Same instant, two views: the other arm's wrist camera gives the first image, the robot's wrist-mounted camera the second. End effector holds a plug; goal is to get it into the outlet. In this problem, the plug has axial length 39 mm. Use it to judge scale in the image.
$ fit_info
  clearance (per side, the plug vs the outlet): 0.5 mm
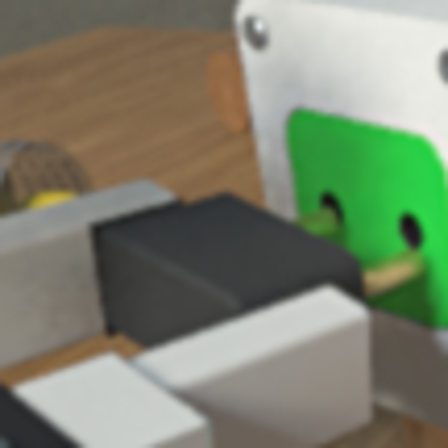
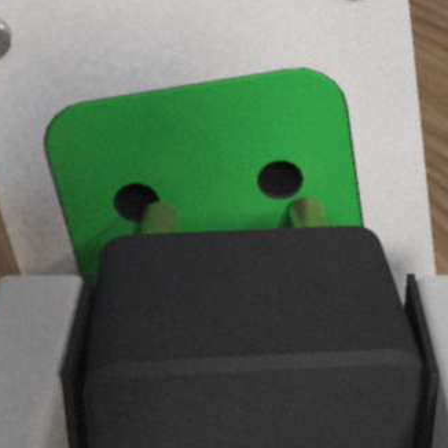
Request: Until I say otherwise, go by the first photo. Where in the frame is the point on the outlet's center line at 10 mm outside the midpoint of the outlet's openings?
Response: [321, 236]
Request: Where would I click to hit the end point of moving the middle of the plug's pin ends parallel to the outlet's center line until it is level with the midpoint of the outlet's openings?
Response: [384, 236]
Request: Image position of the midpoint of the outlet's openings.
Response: [370, 219]
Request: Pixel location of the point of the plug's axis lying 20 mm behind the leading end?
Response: [274, 278]
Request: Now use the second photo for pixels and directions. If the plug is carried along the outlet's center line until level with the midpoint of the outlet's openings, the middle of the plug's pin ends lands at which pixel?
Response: [232, 202]
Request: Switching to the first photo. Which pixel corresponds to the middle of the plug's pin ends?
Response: [373, 240]
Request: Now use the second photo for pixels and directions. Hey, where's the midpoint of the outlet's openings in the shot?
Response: [208, 191]
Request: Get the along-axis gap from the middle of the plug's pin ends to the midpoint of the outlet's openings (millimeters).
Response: 2
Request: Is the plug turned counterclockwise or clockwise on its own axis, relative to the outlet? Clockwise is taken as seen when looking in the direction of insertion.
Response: clockwise
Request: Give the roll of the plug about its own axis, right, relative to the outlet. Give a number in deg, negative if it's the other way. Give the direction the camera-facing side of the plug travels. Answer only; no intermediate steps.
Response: 9.3
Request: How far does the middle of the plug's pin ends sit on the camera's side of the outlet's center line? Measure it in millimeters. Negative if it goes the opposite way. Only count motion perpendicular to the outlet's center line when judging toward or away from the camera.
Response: -2
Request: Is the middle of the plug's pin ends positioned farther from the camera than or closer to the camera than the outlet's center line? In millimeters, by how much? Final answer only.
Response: 2 mm farther
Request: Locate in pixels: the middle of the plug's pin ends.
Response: [233, 211]
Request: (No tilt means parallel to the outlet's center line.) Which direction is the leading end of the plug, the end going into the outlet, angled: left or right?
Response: left
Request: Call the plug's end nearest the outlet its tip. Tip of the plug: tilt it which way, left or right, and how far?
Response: 2.3° to the right
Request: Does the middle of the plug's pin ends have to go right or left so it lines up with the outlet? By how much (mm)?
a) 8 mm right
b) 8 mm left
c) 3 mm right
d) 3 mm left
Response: d
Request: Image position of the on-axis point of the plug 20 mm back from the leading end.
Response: [243, 308]
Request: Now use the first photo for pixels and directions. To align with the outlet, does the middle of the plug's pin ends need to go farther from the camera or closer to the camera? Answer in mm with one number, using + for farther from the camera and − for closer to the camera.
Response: 2
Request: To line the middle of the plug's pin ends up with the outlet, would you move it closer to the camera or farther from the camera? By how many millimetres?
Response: 2 mm farther
